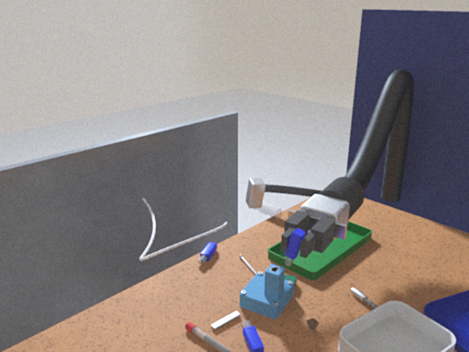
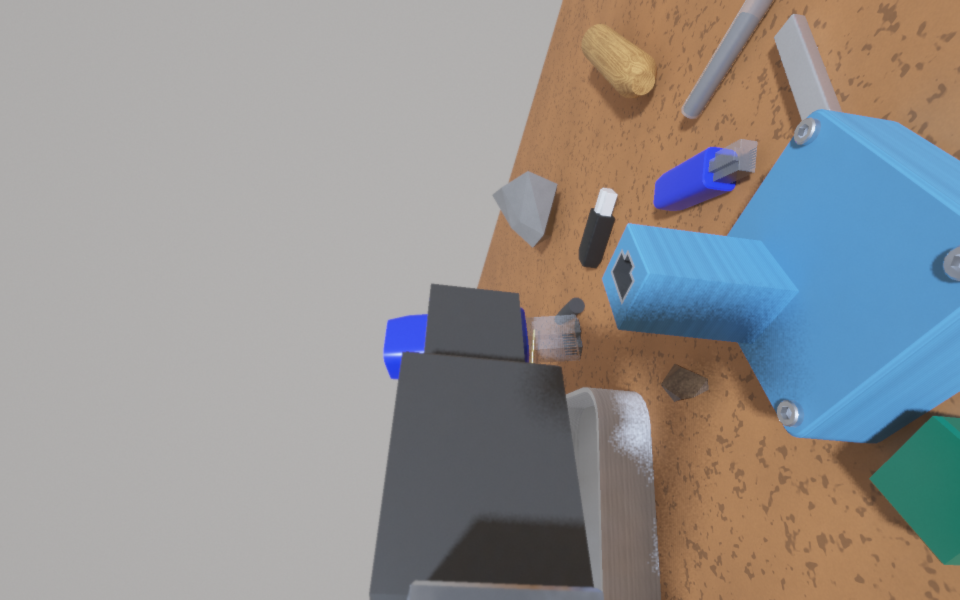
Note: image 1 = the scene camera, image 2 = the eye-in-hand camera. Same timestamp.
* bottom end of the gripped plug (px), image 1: [288, 263]
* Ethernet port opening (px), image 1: [275, 269]
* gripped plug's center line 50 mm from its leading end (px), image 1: [298, 235]
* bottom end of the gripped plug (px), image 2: [578, 337]
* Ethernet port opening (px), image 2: [622, 276]
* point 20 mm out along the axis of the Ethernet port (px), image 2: [553, 268]
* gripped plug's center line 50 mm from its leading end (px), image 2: [407, 348]
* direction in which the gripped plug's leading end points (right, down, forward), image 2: [1.00, -0.07, -0.05]
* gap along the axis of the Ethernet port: 9.1 mm
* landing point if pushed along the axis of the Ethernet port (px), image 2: [608, 340]
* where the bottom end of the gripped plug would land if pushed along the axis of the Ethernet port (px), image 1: [288, 269]
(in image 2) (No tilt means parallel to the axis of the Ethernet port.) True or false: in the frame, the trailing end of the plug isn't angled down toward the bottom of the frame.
False
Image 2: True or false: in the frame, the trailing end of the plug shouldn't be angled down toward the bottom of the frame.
True
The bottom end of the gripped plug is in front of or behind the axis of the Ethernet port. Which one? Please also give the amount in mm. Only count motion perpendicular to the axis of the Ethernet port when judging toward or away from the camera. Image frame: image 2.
behind, 4.1 mm
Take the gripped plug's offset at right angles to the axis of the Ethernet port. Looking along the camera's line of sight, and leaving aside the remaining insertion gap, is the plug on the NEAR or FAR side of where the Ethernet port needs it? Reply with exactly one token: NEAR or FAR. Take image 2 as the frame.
FAR
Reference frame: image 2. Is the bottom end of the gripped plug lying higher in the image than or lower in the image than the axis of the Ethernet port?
lower
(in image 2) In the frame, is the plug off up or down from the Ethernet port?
down
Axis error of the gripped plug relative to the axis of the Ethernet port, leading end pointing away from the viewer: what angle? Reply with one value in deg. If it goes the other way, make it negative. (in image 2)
-8.7
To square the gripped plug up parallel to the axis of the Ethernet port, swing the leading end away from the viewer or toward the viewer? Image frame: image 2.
away
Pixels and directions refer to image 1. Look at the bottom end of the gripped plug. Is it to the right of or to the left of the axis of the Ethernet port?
right
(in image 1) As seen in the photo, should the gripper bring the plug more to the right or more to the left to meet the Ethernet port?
It should bring it more to the left.
